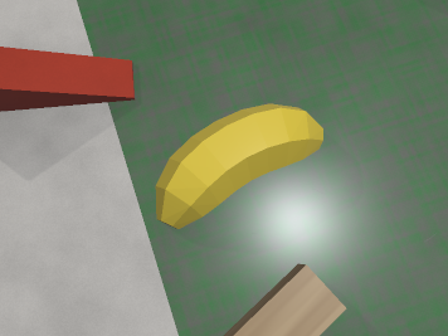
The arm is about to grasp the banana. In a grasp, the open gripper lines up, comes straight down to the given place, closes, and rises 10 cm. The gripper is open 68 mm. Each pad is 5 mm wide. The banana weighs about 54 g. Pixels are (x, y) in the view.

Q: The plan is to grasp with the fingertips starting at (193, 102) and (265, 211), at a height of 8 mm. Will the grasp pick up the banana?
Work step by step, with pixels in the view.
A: Way in: clear.
The fingers overlap it by 22 mm from their tips.
Width at the pads: 34 mm
Once gripped, the pads press on it head-on.
Weight: about 54 g
Center of mass: (235, 156), 3 mm horizontally from the middle of where it's gripped
The pads can hold that.
Answer: Yes
